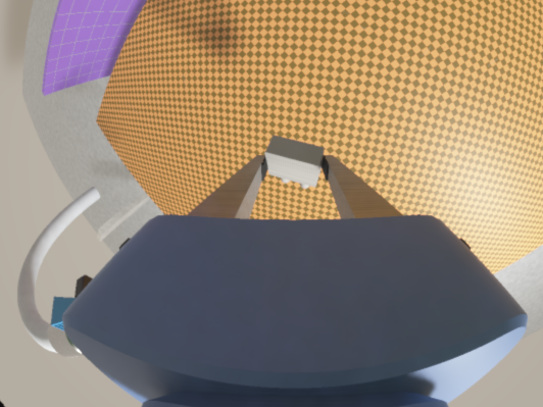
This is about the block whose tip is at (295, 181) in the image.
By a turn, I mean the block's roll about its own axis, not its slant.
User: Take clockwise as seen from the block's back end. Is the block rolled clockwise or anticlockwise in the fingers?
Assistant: Clockwise
